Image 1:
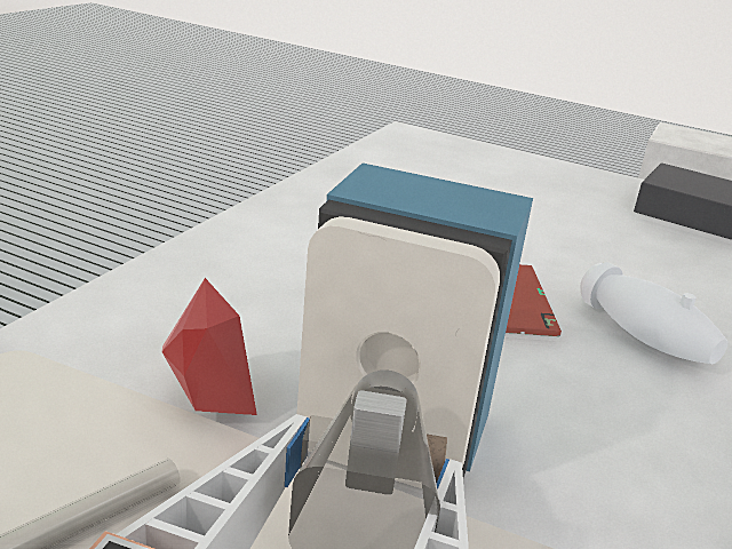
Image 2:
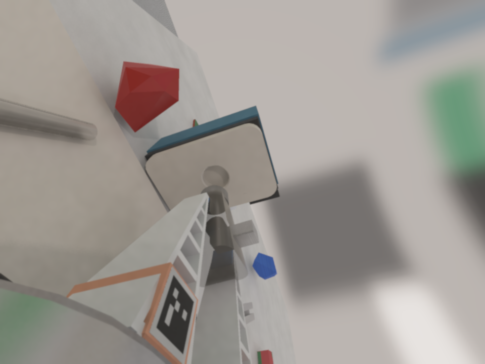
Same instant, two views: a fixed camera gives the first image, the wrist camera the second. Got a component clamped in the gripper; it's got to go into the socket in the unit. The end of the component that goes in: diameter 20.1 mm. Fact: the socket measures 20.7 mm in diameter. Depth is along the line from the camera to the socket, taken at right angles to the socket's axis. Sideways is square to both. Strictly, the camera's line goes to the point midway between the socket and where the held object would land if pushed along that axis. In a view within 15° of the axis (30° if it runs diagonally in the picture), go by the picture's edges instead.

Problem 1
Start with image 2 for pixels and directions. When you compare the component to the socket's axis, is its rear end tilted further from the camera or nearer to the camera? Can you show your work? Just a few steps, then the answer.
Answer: Tip at [214, 195]
50 mm back along its center line: [213, 258]
If it were straight, that would be at [203, 248]
The difference has a component of 9.5 px further from the camera
At about 1.34 px/mm, that's 9.5 / 1.34 = 7.1 mm
Its rear end leans asin(7.1 / 50) = 8° that way, so its tip points nearer to the camera
So: further
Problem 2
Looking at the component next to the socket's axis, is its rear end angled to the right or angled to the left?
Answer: right
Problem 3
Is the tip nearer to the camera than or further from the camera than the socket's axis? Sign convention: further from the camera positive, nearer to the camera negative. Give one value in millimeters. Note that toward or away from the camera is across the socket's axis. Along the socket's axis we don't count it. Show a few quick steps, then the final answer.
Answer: Image 2: tip at [214, 195], socket at [215, 178]
Image 1: tip at [386, 396], socket at [388, 362]
Let g be the gap along the axis, d the offset away from image 2's camera, and s the offset to the right in image 2
s ≈ 2.0 mm
In image 2 it looks 12.3 mm out along the axis: 0.48 g + 0.87 d - 0.01 s = 12.3
In image 1 it looks 4.9 mm across the axis (right is positive): 0.97 d + 0.24 s = 4.9
Solving: g = 17.4 mm, d = 4.6 mm
So: +4.6
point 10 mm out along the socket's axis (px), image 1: [378, 377]
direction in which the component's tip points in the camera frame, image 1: [0.12, -0.41, 0.90]
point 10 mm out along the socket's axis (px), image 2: [214, 184]
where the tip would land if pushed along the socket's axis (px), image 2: [216, 183]
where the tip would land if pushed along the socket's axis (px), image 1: [402, 367]
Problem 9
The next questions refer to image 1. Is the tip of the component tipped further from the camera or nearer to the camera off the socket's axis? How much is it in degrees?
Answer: further, 6°
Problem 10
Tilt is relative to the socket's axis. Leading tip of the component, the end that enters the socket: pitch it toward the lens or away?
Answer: Toward the lens
